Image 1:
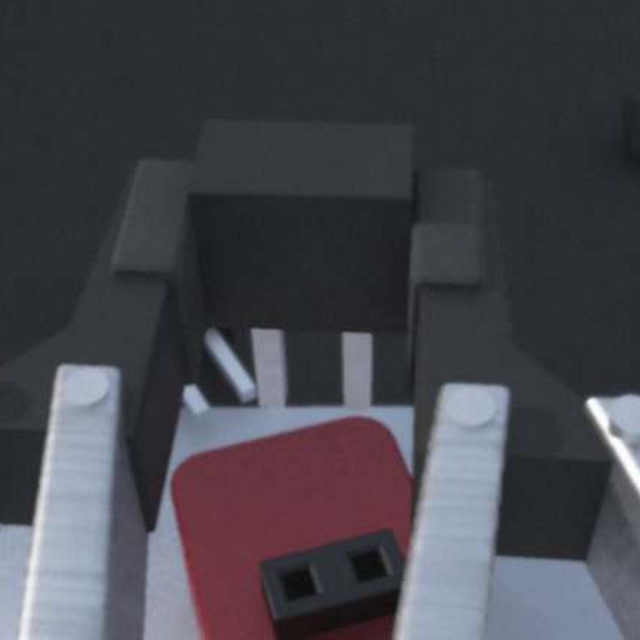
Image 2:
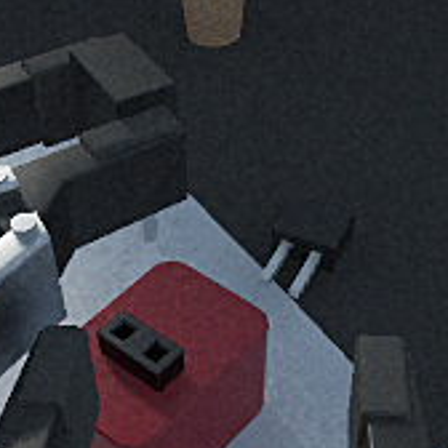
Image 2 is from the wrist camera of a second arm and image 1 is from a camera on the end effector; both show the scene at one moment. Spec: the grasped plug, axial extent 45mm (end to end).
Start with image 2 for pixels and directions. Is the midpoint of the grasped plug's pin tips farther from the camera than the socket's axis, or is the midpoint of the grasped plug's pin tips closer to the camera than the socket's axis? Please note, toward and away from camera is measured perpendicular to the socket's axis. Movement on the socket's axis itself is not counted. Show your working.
Image 2: lower end at [136, 222], socket at [139, 340]
Image 1: lower end at [315, 399], socket at [334, 572]
Let g be the gap along the axis, d the offset away from image 2's camera, and s the offset to the right in image 2
s ≈ 3.0 mm
In image 2 it looks 28.4 mm out along the axis: 0.64 g + 0.77 d - 0.01 s = 28.4
In image 1 it looks -2.2 mm across the axis (right is positive): -0.9 d + 0.44 s = -2.2
Solving: g = 39.7 mm, d = 3.9 mm
So: farther
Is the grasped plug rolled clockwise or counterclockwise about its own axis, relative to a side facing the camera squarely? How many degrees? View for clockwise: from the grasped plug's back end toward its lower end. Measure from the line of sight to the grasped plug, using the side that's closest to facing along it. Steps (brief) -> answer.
Across its lower end, its midline runs from [130, 224] to [143, 219]
Square to the camera, that would run from [129, 223] to [144, 221]
So it's rolled about 22° counterclockwise
So: 22 deg counterclockwise
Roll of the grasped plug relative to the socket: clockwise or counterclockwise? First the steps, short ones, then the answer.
Across its lower end, its midline runs from [130, 224] to [143, 219]
Matched to the socket, that would run from [131, 226] to [142, 218]
So it's rolled about 21° clockwise
So: clockwise
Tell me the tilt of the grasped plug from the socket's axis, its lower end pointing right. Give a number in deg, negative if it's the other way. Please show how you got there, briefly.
Lower end at [136, 222]
30 mm back along its center line: [125, 121]
If it were straight, that would be at [126, 121]
The difference has a component of 0.4 px left
At about 4.64 px/mm, that's 0.4 / 4.64 = 0.1 mm
Its back end leans asin(0.1 / 30) = 0° that way
So: 0
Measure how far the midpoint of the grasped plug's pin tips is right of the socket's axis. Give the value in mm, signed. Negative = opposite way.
3.0
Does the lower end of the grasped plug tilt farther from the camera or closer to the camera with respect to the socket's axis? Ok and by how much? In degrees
0 deg
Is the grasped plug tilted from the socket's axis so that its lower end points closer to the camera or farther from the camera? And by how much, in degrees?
0 deg
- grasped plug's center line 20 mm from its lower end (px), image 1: [310, 303]
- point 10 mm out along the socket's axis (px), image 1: [334, 539]
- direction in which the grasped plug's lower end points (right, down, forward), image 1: [0.05, 0.69, 0.72]
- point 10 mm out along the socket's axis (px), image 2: [136, 316]
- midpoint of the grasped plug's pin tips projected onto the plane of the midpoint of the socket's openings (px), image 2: [148, 328]
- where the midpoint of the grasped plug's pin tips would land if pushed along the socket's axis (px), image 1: [320, 548]
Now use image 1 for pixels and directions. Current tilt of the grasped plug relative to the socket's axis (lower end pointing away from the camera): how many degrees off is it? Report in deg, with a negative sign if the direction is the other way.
0
